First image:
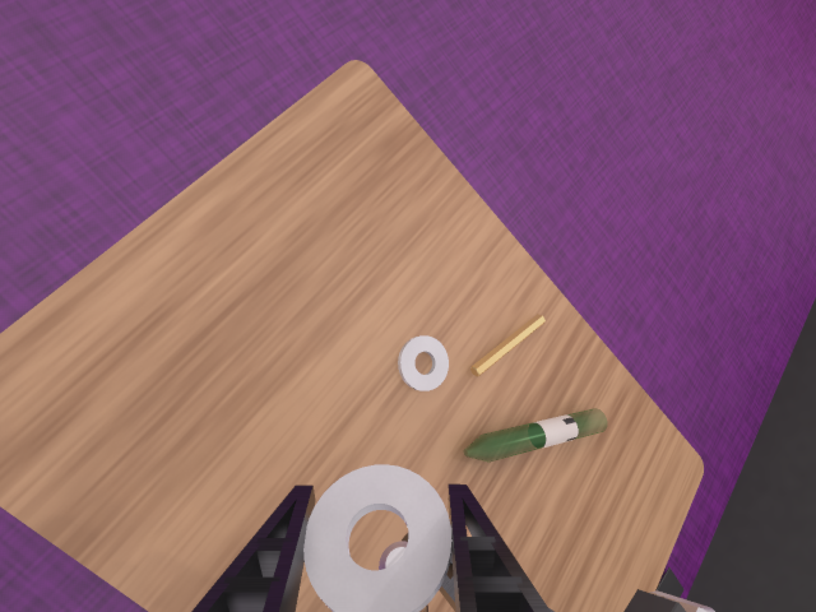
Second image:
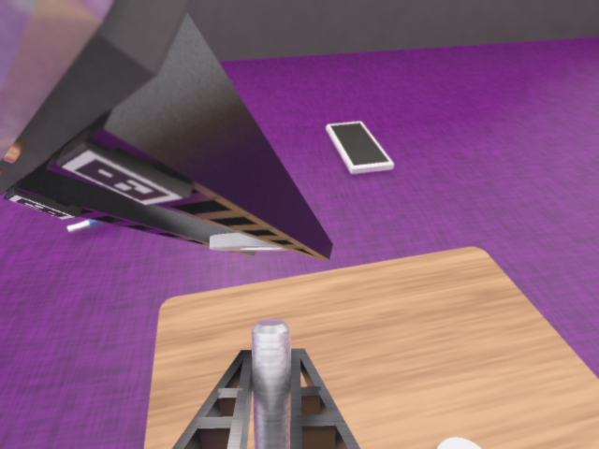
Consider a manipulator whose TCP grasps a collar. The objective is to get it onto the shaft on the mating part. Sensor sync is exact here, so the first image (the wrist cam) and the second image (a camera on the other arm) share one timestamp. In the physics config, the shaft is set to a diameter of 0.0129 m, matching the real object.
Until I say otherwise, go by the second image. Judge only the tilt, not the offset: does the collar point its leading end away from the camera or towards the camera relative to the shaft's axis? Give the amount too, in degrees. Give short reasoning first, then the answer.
If it were straight, the collar would be seen about 87° from end-on
It's seen about 93° from end-on
Its back end leans 93 - 87 = 6° away from the camera, so its leading end points towards the camera
So: towards, 6°
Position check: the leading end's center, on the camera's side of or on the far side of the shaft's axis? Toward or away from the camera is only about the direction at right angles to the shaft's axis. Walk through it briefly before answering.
Leading end at (260, 248), shaft at (270, 322)
Gap along the axis ≈ 24.4 mm
Pushed straight on, it lands at (262, 320)
Its miss has a component of 2.6 px away from the camera
Scale that way ≈ 0.75 px/mm
Offset = 2.6 / 0.75 = 3.5 mm
So: far side
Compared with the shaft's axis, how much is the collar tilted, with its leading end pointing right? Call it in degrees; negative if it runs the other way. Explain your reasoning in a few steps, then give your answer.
Leading end at (260, 248)
10 mm back along its center line: (260, 220)
If it were straight, that would be at (260, 219)
The difference has a component of 0.6 px right
At about 2.9 px/mm, that's 0.6 / 2.9 = 0.2 mm
Its back end leans asin(0.2 / 10) = 1° that way, so its leading end points left
So: -1
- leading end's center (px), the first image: (379, 541)
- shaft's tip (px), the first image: (401, 564)
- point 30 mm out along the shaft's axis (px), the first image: (397, 535)
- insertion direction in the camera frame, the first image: [0.04, 0.64, 0.76]
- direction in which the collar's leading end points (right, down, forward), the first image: [0.10, 0.70, 0.71]
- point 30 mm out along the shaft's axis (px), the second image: (268, 232)
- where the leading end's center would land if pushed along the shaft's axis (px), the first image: (385, 564)
